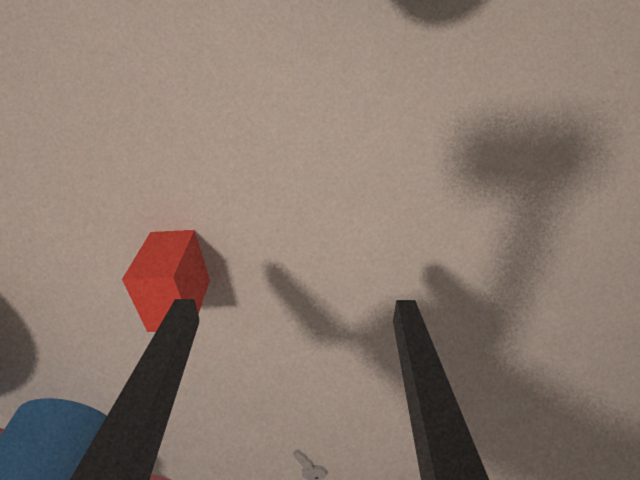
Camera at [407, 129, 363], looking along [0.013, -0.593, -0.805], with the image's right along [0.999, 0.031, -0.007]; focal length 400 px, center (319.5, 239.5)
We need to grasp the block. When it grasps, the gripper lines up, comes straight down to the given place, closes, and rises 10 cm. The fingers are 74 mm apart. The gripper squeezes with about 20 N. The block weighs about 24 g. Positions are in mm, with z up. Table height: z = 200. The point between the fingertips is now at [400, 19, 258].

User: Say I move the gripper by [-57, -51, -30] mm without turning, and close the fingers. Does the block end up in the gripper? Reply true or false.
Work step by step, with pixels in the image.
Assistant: Open fingertips: [114, 332] and [260, 333]
Their height above the table: 28 mm
Way in: clear.
Between the pads: nothing. They close 3 mm to the side of it.
Answer: false
